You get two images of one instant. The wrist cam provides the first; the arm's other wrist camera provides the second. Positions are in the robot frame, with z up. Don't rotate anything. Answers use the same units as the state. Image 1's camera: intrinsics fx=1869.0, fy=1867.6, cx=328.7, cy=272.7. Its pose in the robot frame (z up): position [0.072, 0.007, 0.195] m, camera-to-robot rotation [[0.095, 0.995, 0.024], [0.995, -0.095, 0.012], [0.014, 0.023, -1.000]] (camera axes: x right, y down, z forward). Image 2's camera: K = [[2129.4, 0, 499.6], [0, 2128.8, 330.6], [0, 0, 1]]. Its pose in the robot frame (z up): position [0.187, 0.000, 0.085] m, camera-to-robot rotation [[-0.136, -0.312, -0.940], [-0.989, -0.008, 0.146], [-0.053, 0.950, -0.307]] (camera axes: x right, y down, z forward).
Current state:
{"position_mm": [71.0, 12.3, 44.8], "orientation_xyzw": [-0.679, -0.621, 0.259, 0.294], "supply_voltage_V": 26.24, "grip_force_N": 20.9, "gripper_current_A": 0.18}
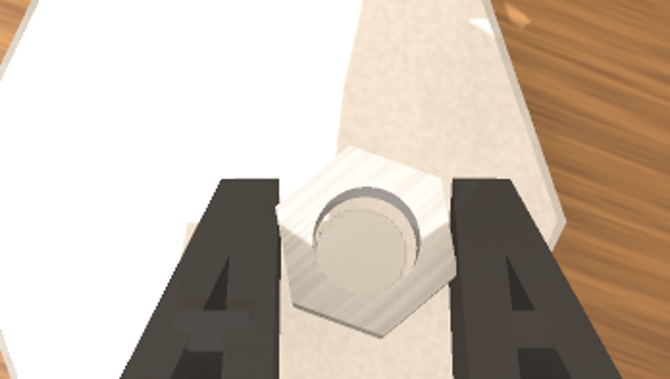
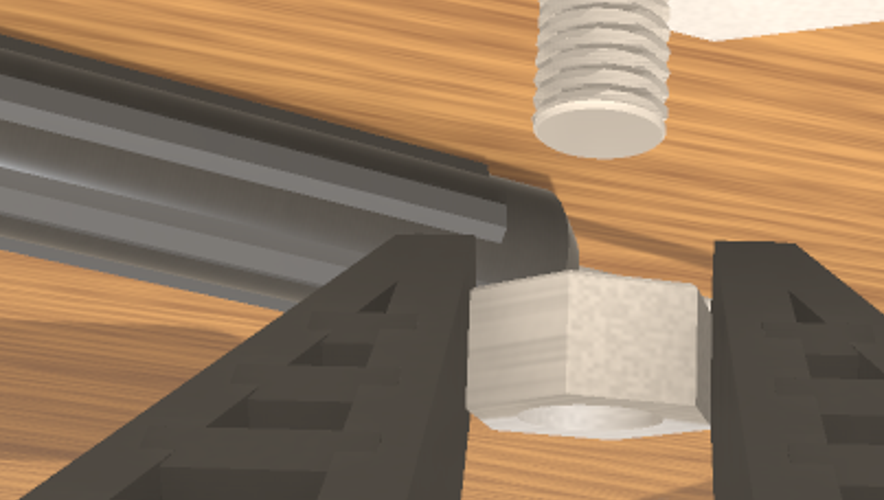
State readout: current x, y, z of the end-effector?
[71.0, 12.3, 44.8]
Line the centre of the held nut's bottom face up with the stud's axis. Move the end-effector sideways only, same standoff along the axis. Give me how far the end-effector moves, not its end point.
[0.6, 0.0, 0.0]
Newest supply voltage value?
26.24 V
